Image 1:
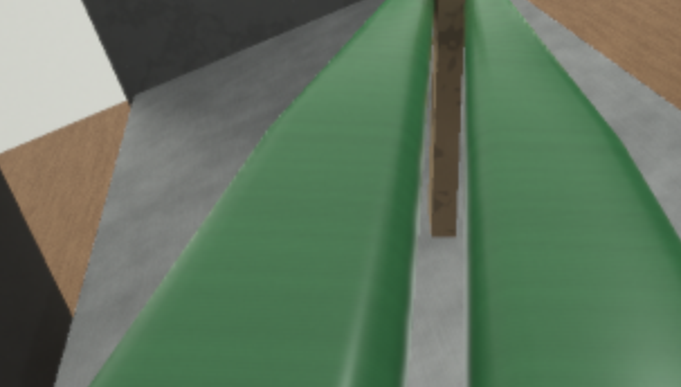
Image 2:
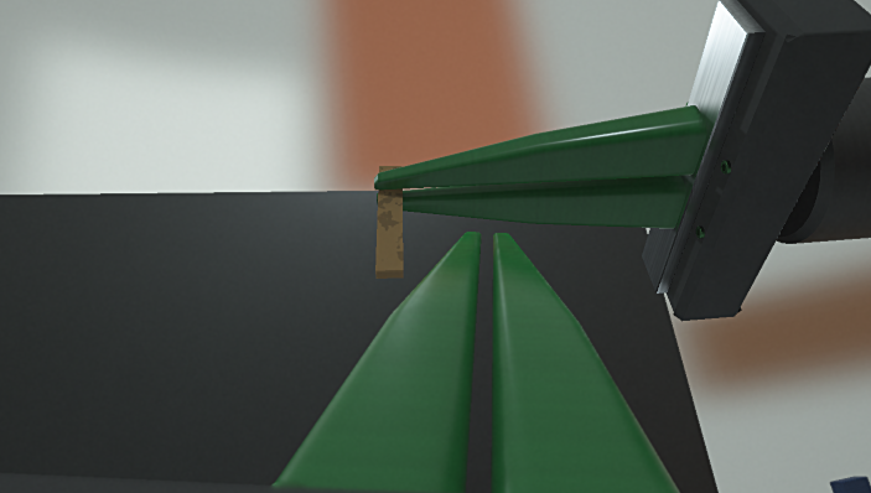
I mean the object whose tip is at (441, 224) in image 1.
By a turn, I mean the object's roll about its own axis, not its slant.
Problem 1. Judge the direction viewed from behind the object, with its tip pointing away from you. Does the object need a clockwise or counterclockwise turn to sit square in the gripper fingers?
Clockwise
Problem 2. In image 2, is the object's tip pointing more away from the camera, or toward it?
Toward
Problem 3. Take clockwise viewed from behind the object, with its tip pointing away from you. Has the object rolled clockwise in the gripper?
No
